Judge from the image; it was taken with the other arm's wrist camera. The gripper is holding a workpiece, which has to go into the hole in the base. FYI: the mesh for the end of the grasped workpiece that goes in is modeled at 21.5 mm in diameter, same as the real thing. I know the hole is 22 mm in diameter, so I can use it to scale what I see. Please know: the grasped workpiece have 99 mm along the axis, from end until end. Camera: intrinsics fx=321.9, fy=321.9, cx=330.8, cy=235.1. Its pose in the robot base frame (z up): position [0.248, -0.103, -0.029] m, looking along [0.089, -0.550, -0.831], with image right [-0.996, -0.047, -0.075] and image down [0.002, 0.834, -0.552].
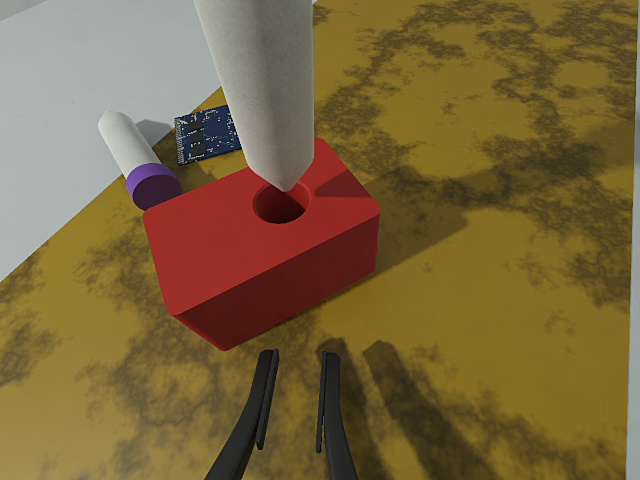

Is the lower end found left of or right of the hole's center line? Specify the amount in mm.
Right, 3 mm

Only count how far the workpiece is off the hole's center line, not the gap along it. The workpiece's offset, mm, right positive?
3 mm

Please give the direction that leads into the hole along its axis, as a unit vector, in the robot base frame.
[0.00, 0.00, -1.00]

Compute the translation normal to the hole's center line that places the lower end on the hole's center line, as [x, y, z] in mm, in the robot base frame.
[3.9, -2.1, 0.0]

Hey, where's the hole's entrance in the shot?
[281, 200]

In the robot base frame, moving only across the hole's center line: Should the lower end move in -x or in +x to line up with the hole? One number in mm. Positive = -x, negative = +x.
-4

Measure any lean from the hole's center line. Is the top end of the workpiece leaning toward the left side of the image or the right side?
Right side

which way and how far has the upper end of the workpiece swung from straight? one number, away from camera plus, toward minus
-11°

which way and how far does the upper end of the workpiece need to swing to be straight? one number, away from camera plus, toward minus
+11°

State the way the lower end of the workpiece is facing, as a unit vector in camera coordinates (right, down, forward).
[-0.04, 0.41, 0.91]

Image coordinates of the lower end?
[285, 185]

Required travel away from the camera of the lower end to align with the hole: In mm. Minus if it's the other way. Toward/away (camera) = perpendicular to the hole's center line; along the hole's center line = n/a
3

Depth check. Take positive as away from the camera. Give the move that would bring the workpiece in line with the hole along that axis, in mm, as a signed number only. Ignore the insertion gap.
+3

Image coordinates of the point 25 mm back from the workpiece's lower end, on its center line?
[278, 139]

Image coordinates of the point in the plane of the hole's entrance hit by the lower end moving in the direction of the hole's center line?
[291, 204]

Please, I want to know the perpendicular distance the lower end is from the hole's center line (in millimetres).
4 mm
